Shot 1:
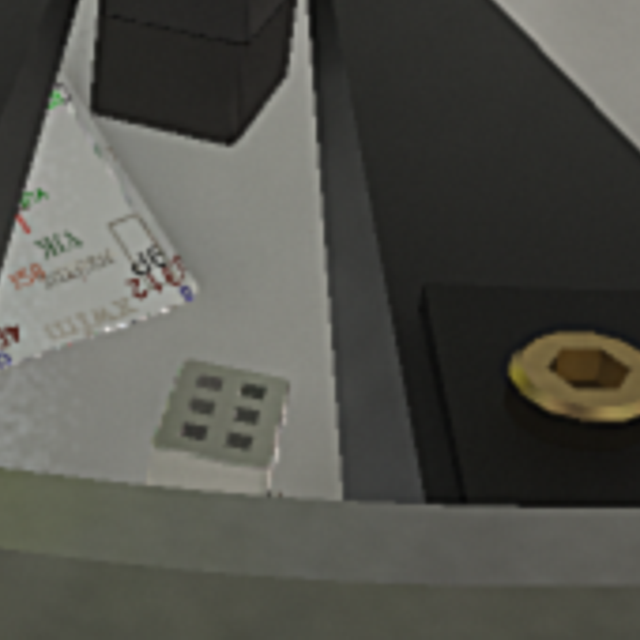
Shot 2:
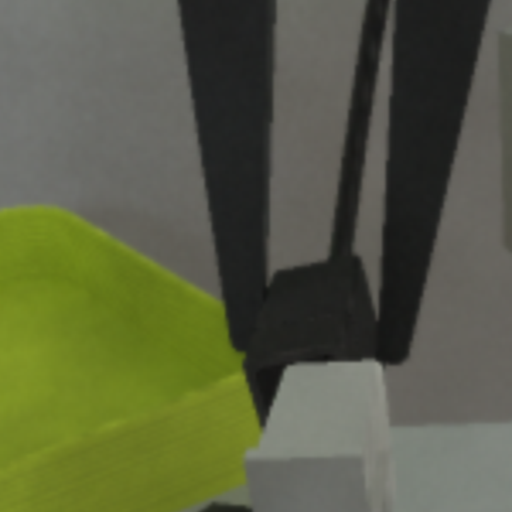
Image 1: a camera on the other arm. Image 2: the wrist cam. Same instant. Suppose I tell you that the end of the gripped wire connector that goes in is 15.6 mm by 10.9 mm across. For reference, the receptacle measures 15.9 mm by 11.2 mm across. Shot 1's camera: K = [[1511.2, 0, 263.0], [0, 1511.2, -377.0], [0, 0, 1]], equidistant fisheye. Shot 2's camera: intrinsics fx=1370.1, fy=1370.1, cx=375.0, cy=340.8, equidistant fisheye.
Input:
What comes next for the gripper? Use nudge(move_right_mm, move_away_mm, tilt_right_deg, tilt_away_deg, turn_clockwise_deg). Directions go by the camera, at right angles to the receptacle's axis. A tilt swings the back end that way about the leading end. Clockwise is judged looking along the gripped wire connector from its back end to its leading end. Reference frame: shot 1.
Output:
nudge(-6.3, 13.2, 2, 0, -8)

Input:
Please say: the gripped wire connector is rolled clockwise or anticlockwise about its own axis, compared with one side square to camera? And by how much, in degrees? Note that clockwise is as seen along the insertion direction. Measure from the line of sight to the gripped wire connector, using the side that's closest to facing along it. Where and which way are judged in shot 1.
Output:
Anticlockwise, 4.0°

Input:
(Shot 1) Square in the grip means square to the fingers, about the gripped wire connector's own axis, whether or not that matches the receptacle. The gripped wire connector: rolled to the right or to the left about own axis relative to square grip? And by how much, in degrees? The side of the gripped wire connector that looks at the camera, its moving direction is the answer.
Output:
Left, 12.1°

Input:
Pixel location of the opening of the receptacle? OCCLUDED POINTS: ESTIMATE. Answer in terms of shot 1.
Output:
(192, 94)

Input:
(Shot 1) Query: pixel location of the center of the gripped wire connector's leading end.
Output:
(224, 411)

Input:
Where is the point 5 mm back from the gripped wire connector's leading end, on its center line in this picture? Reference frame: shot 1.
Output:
(217, 451)

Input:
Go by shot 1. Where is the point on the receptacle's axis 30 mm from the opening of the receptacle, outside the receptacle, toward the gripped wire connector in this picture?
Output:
(165, 354)

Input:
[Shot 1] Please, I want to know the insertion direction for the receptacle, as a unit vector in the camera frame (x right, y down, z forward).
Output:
[0.11, -0.99, -0.11]

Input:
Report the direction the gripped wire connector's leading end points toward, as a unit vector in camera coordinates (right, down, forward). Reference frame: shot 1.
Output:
[0.15, -0.98, -0.11]

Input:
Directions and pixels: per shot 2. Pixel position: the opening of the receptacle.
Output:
(309, 414)

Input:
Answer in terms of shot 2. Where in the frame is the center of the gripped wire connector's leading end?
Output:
(340, 424)

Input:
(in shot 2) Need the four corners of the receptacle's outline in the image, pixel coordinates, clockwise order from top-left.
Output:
(253, 369), (335, 353), (363, 457), (284, 471)

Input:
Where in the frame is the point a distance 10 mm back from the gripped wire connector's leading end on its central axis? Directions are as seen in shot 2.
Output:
(329, 469)

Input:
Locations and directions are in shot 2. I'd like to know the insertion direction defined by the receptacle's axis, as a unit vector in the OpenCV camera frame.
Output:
[0.06, -0.42, 0.91]

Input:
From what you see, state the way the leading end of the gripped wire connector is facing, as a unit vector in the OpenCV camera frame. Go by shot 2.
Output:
[0.10, -0.42, 0.90]

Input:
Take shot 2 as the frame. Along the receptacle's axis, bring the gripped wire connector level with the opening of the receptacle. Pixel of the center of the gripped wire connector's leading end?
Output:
(357, 326)

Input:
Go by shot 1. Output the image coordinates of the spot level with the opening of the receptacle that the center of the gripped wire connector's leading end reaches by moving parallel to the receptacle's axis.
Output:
(255, 163)
